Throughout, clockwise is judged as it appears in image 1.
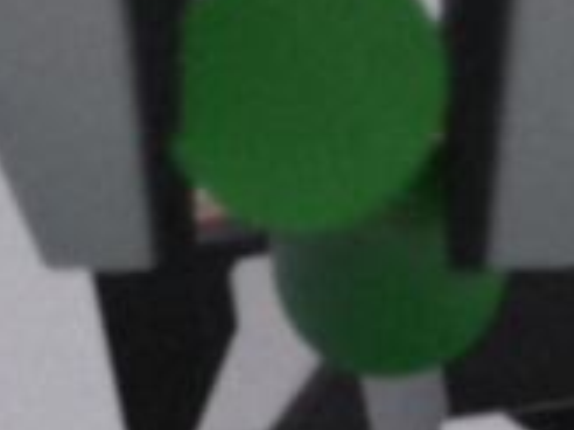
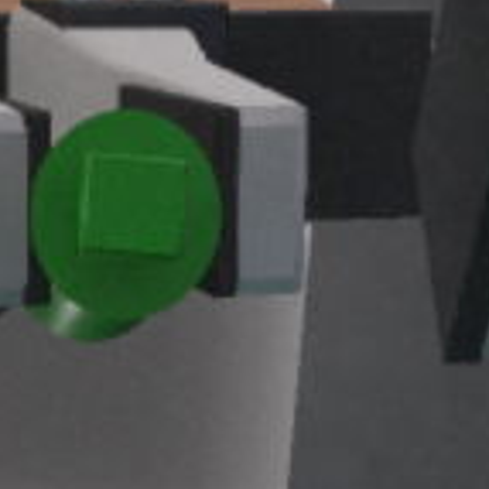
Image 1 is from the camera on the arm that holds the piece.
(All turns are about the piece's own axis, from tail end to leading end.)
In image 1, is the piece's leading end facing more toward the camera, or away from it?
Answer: away
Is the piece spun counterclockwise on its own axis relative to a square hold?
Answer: yes
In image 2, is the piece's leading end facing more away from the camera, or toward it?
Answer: toward
